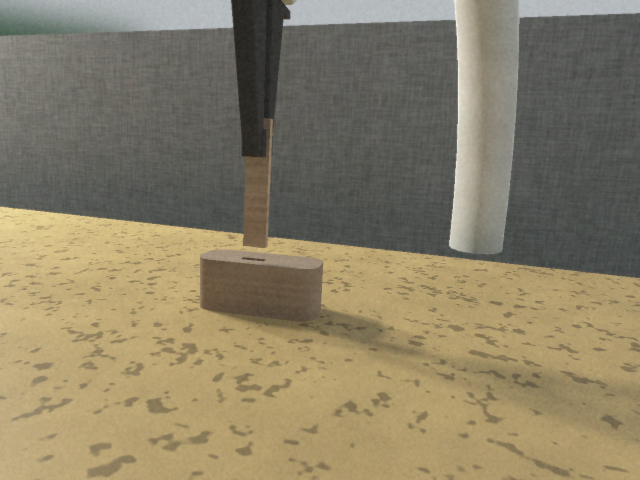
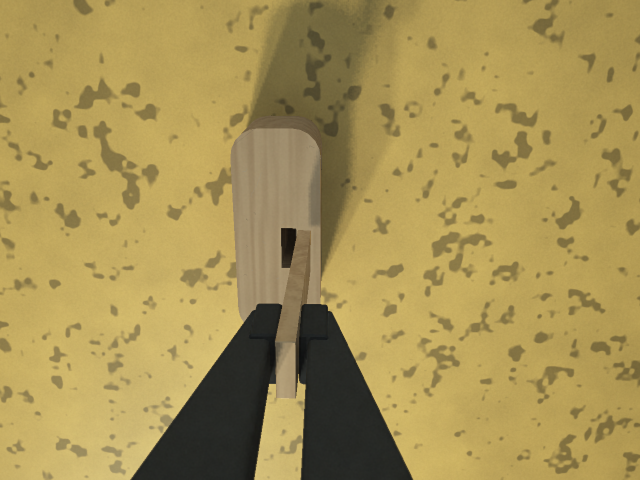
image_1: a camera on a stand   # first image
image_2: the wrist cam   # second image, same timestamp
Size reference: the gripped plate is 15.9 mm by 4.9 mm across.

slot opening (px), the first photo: (253, 259)
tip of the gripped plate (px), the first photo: (255, 246)
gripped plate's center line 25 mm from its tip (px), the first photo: (256, 210)
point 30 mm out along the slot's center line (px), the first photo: (254, 217)
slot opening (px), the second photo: (288, 248)
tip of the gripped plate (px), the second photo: (304, 249)
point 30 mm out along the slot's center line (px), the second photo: (283, 277)
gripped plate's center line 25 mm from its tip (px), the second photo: (300, 274)
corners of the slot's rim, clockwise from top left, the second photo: (280, 228), (296, 228), (296, 267), (281, 267)
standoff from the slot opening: 10.9 mm
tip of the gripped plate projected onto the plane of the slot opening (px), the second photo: (305, 240)
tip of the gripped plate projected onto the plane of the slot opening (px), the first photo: (254, 261)

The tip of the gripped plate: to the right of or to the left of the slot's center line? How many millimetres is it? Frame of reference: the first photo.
right, 1.1 mm

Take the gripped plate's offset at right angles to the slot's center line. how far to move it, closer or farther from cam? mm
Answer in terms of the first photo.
farther, 7.6 mm

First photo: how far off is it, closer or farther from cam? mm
closer, 7.6 mm

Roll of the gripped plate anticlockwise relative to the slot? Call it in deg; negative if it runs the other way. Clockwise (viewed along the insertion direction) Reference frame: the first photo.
0

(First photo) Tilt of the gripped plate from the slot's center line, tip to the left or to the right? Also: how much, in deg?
left, 1 degree

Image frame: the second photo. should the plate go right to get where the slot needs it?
no

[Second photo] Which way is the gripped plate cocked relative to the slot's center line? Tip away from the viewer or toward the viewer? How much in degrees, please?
0 degrees
